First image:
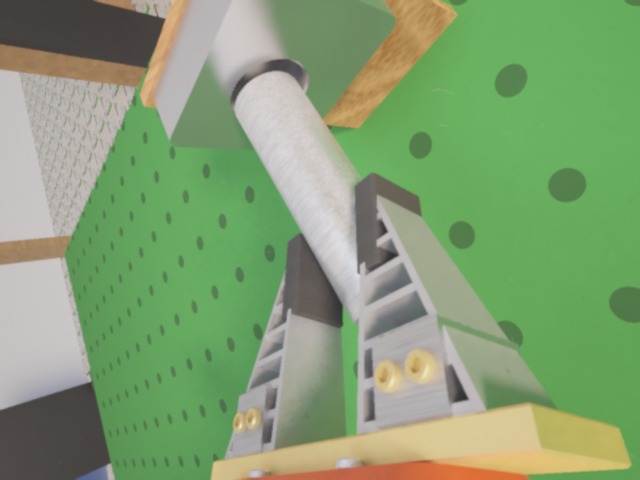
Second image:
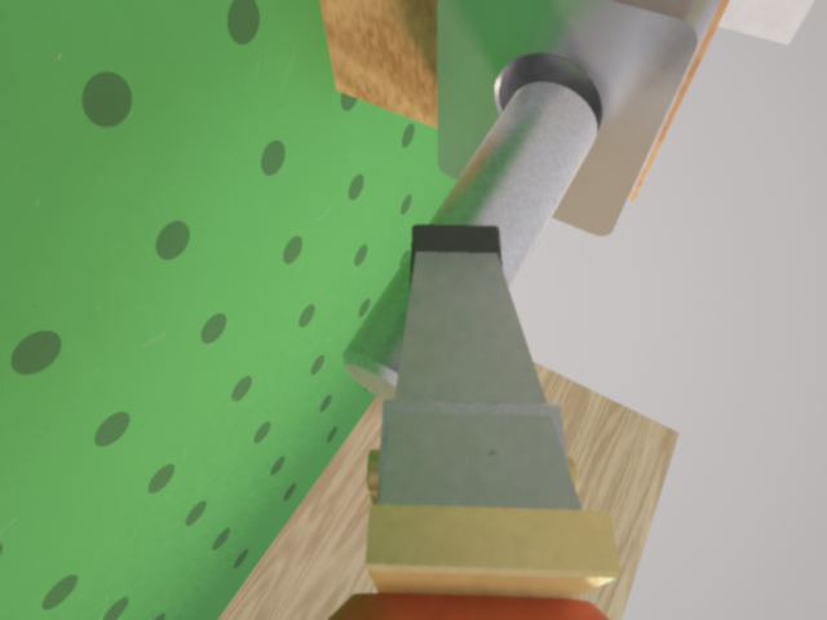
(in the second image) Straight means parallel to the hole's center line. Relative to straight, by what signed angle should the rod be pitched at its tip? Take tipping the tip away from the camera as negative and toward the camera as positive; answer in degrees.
-5°
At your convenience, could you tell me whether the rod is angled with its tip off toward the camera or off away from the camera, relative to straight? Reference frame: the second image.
Toward
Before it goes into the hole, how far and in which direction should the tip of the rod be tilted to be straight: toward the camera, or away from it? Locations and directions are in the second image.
5° away from the camera
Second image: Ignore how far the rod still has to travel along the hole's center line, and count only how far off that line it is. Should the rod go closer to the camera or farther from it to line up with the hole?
Farther
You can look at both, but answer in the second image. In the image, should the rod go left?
Yes
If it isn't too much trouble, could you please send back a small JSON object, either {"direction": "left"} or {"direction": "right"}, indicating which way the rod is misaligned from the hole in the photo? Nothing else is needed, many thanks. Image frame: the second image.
{"direction": "right"}
